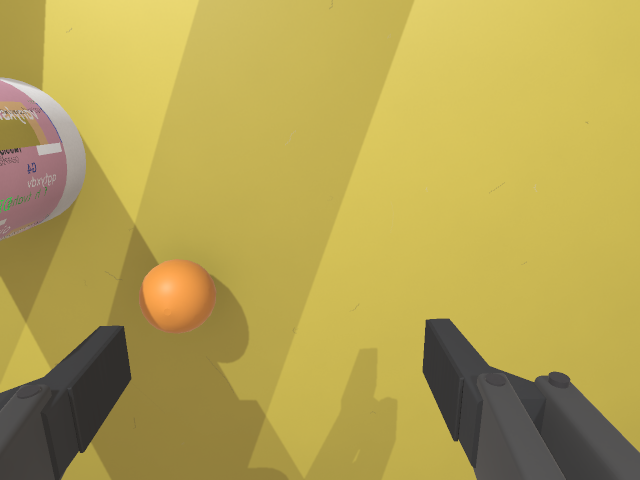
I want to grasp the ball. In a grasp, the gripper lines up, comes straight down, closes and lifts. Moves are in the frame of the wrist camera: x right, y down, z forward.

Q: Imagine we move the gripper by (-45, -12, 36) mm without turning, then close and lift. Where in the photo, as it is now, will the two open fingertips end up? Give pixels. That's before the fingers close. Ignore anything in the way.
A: (53, 300) and (290, 295)

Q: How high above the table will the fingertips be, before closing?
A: 17 mm

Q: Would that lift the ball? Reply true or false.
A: true

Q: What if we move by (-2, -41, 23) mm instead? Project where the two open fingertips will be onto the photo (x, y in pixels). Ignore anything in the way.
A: (150, 225) and (404, 221)

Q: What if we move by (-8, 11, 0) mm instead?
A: (103, 386) and (399, 378)
